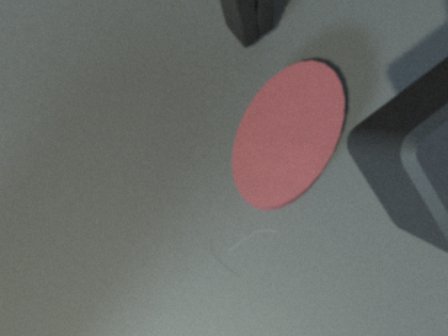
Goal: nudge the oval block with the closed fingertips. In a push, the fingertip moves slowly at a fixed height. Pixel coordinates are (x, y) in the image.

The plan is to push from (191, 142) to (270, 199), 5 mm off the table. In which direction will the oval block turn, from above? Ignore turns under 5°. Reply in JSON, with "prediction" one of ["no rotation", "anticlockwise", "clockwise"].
{"prediction": "anticlockwise"}
